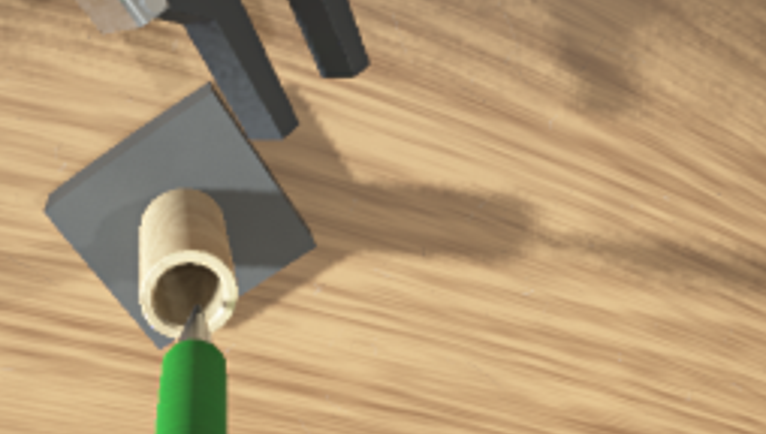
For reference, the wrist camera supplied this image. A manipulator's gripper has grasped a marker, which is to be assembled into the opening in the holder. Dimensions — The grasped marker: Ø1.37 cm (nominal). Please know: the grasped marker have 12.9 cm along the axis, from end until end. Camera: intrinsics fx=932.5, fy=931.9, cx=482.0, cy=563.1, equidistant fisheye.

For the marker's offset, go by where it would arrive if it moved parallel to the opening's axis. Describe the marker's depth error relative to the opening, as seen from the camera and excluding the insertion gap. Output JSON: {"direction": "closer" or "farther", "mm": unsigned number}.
{"direction": "farther", "mm": 2}
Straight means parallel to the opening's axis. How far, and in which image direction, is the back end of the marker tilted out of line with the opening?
5° to the left
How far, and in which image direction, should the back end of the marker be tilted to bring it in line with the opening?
5° to the right
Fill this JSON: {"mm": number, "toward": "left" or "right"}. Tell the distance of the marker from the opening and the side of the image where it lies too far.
{"mm": 2, "toward": "right"}
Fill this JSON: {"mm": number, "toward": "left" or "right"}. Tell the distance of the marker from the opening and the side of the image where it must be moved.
{"mm": 2, "toward": "left"}
